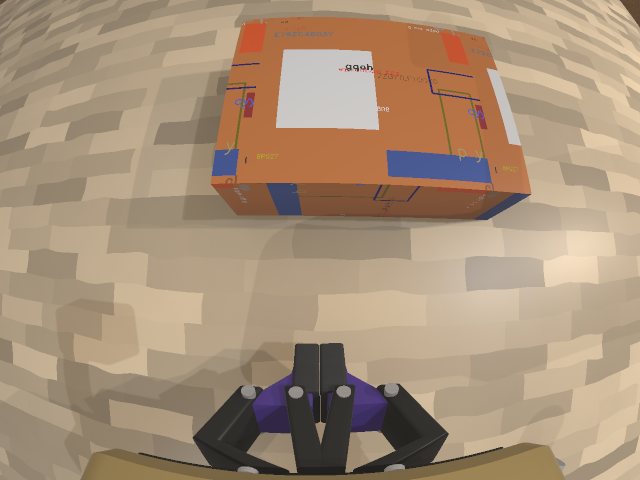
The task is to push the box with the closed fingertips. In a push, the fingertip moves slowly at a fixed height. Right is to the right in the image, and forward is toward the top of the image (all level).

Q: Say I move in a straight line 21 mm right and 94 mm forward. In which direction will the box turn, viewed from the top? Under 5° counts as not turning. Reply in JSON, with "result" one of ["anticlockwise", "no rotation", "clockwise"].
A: {"result": "no rotation"}

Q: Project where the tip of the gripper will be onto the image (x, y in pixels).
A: (366, 142)
